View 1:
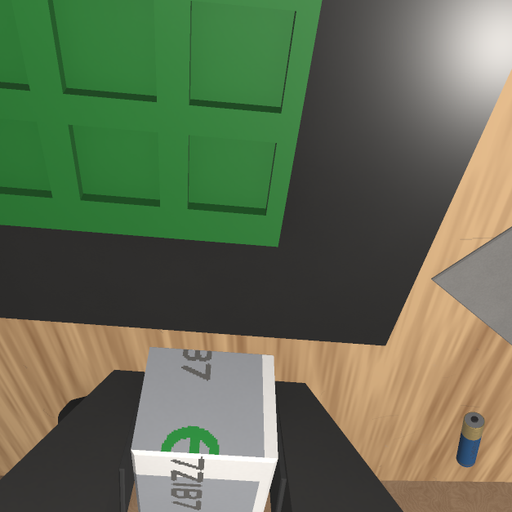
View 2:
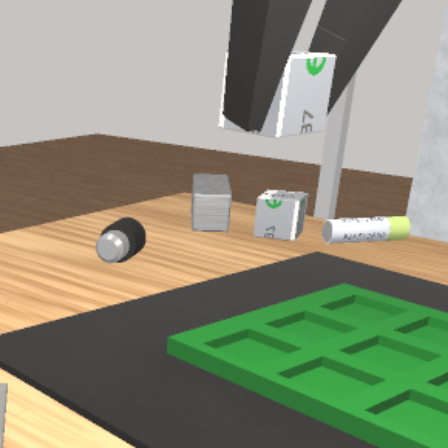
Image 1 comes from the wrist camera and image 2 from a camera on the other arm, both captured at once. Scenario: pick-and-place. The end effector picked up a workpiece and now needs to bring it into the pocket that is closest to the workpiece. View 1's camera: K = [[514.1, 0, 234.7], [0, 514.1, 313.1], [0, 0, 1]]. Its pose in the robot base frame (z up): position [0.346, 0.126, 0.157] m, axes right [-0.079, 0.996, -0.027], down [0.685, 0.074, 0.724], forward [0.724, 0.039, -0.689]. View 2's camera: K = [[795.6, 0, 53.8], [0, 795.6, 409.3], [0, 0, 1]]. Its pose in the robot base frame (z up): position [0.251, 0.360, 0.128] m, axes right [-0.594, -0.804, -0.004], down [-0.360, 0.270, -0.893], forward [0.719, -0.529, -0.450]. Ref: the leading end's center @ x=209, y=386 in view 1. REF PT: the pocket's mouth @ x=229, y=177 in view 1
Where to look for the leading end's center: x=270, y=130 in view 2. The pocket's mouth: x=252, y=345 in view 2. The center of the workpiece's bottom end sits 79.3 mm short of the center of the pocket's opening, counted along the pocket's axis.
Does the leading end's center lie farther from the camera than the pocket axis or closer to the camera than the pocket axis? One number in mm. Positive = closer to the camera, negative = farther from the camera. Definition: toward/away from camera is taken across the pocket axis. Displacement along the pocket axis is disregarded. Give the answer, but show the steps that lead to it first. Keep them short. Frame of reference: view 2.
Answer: View 2: leading end at x=270, y=130, pocket at x=252, y=345
View 1: leading end at x=209, y=386, pocket at x=229, y=177
Let g be the gap along the axis, d the offset away from view 2's camera, and s the offset to the right in view 2
s ≈ -2.2 mm
In view 2 it looks 75.1 mm out along the axis: 0.93 g + 0.37 d = 75.1
In view 1 it looks -1.6 mm across the axis (right is positive): -0.79 d - 0.61 s = -1.6
Solving: g = 79.3 mm, d = 3.7 mm
Answer: -3.7

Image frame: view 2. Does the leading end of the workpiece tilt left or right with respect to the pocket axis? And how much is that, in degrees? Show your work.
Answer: Leading end at x=270, y=130
10 mm back along its center line: x=274, y=99
If it were straight, that would be at x=274, y=99
The difference has a component of 0.6 px right
At about 3.01 px/mm, that's 0.6 / 3.01 = 0.2 mm
Its rear end leans asin(0.2 / 10) = 1° that way, so its leading end points left
Answer: 1° left

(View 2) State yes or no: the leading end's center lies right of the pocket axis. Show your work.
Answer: Leading end at x=270, y=130, pocket at x=252, y=345
Gap along the axis ≈ 79.3 mm
Pushed straight in, it lands at x=246, y=342
Its miss has a component of 5.8 px left
Scale that way ≈ 2.63 px/mm
Offset = 5.8 / 2.63 = 2.2 mm
Answer: no
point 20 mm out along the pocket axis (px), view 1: x=227, y=214
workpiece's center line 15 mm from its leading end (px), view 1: x=205, y=446
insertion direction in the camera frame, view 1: [0.03, -0.72, 0.69]
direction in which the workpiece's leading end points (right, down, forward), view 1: [0.02, -0.71, 0.71]
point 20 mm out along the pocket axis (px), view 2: x=257, y=296
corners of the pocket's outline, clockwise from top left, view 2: x=202, y=343, x=248, y=328, x=302, y=348, x=255, y=365
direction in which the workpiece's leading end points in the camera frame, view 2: [-0.01, 0.88, 0.47]
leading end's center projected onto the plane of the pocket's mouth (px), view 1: x=224, y=188

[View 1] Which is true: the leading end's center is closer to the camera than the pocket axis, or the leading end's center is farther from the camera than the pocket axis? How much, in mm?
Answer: 4.0 mm farther

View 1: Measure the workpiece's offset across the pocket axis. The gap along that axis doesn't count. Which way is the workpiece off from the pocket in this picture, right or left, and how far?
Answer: Left, 1.5 mm

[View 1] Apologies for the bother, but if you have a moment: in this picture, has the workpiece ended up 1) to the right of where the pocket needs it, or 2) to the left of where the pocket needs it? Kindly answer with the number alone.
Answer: 2
